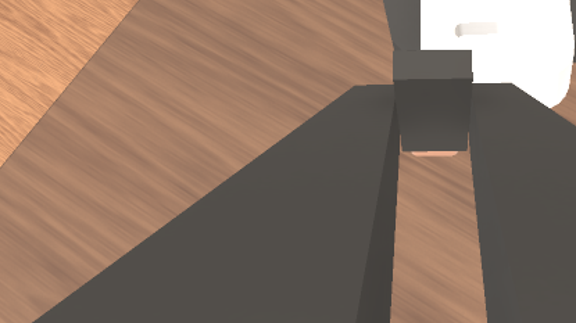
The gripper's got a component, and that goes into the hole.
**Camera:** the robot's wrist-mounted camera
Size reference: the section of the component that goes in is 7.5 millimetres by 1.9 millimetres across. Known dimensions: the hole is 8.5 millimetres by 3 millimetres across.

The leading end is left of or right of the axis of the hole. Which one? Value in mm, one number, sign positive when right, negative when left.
-10.2

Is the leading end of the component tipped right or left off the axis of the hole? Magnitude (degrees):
Left, 4°

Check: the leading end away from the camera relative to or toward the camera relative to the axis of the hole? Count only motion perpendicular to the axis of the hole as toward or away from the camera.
Toward

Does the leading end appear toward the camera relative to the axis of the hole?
Yes
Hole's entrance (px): (479, 28)
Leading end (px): (434, 150)
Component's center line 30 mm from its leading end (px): (432, 76)
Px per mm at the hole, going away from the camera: 5.3

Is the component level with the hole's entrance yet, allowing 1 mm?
Yes
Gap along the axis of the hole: 0.4 mm
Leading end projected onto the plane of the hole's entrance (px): (434, 151)
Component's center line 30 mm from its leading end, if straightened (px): (415, 76)
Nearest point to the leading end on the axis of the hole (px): (479, 27)
